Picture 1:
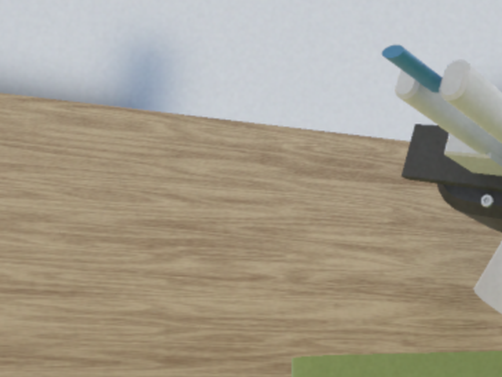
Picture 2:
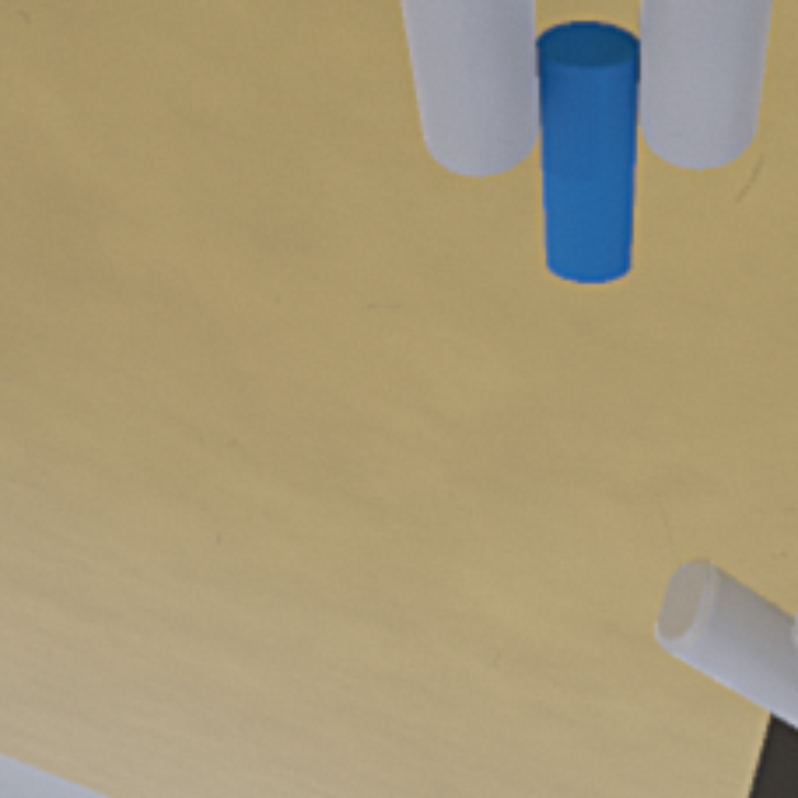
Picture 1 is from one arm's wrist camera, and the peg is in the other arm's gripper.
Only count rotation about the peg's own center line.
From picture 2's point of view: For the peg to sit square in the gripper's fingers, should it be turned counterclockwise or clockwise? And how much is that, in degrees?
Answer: Counterclockwise, 5°

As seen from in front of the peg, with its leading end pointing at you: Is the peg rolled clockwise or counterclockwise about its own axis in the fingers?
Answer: Counterclockwise
